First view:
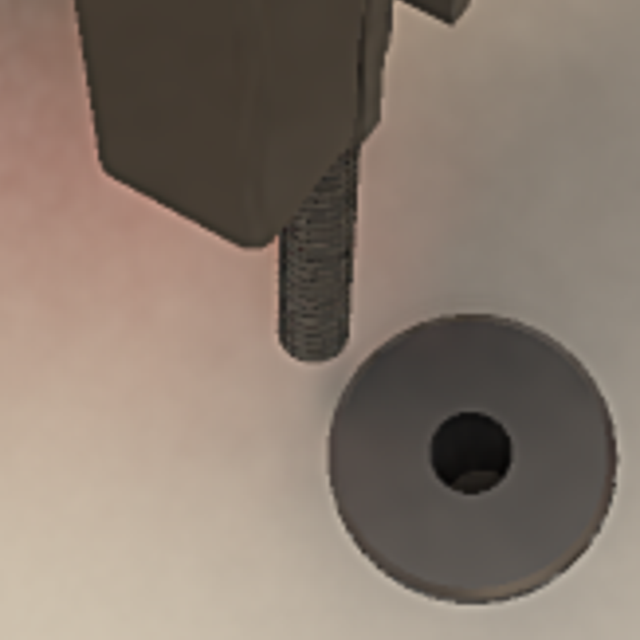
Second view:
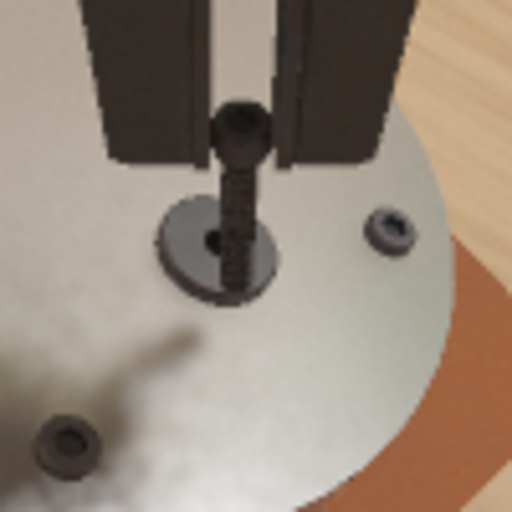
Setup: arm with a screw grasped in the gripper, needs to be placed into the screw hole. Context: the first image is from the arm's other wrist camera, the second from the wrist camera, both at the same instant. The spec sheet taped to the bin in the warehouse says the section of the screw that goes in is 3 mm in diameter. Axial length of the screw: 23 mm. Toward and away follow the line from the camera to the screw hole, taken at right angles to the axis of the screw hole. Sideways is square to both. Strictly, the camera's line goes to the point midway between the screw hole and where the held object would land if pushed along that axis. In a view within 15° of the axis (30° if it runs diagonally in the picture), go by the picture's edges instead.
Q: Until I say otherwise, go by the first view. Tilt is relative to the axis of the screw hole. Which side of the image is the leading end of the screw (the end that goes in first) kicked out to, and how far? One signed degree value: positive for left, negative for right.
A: 6°

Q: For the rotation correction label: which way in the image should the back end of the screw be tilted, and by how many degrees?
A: Left, 6°

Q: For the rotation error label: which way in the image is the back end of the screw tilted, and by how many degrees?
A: Right, 6°

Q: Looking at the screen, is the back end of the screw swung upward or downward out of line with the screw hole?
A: upward

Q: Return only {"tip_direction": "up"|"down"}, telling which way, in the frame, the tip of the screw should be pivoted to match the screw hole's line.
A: {"tip_direction": "up"}

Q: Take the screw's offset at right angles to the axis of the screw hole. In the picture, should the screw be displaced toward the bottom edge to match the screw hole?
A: Yes

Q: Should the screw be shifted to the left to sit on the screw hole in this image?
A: No

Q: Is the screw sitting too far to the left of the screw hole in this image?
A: Yes
